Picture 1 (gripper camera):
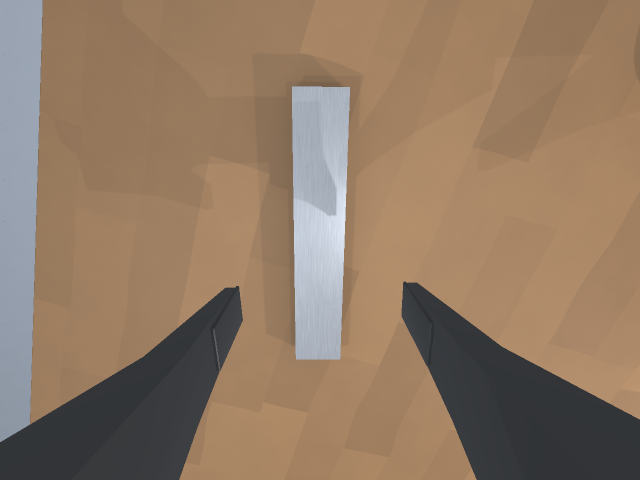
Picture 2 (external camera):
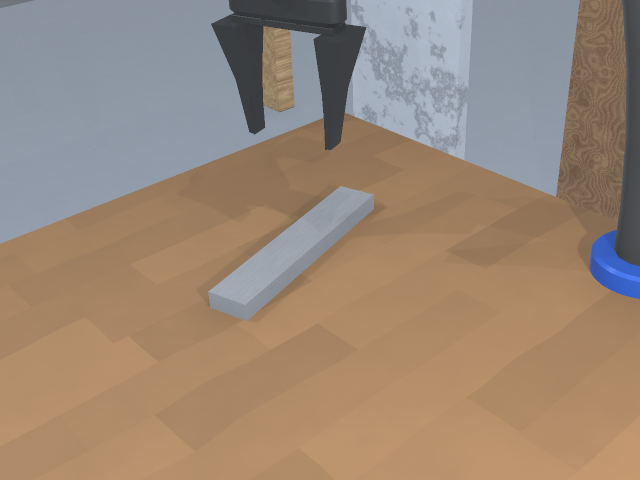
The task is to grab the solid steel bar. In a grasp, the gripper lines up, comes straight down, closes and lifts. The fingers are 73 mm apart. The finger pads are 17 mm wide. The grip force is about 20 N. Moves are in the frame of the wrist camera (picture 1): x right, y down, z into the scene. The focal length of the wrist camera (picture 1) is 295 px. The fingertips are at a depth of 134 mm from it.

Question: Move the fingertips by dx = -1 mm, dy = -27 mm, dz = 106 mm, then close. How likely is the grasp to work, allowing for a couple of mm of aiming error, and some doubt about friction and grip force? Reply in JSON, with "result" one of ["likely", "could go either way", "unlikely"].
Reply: {"result": "could go either way"}

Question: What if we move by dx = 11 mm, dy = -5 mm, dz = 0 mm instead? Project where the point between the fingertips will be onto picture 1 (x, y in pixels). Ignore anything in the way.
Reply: (345, 289)

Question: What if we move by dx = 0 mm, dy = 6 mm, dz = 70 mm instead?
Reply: (321, 289)

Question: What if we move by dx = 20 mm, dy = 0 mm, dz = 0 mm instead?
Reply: (366, 301)

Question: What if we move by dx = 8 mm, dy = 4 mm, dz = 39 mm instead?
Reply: (334, 294)

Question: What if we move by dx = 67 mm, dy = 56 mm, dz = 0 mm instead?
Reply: (470, 424)

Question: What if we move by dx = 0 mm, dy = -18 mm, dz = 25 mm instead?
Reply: (321, 257)

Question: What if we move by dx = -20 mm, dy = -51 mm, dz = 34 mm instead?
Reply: (286, 199)
